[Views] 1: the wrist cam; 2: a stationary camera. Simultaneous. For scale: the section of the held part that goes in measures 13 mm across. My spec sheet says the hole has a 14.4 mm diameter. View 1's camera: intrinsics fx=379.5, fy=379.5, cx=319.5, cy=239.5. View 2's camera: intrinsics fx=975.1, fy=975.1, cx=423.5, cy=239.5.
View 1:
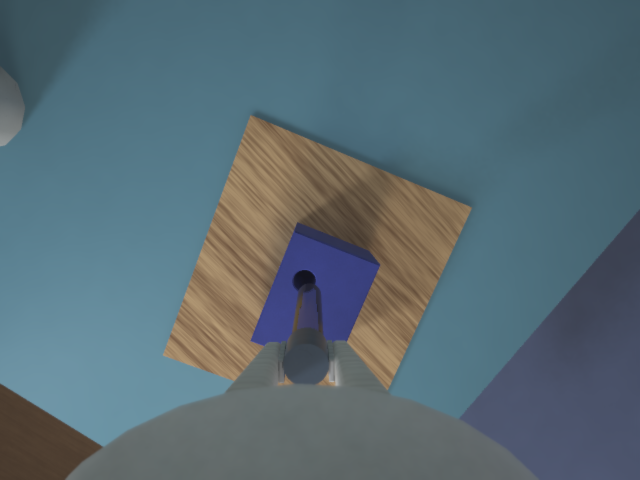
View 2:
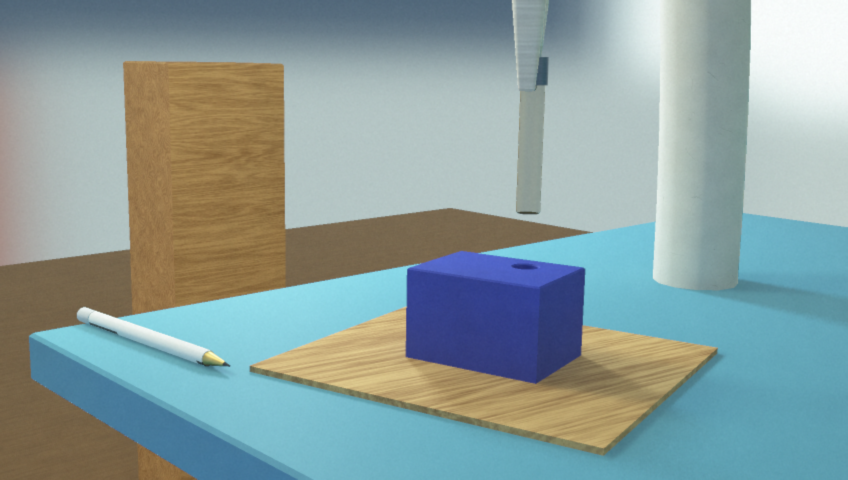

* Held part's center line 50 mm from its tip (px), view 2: [531, 119]

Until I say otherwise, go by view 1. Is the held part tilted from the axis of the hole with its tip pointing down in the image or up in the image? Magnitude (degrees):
0.0°

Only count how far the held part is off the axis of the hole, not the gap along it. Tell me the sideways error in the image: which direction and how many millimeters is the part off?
Right, 3.3 mm

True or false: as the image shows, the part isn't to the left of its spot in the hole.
True
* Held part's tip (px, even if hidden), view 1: [309, 294]
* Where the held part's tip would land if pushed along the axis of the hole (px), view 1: [309, 280]
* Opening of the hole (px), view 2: [525, 266]
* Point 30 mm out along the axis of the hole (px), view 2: [527, 212]
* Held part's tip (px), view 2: [528, 213]
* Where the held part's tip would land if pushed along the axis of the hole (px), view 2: [525, 267]
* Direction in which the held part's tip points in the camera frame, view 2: [-0.02, 0.98, 0.17]
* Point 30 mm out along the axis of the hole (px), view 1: [303, 295]
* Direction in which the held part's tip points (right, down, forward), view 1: [-0.01, -0.15, 0.99]
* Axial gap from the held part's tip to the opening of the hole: 3.00 cm
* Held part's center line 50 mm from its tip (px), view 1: [307, 329]
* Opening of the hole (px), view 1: [304, 281]

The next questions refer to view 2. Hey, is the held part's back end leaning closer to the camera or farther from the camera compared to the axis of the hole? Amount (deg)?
Farther, 0.5°
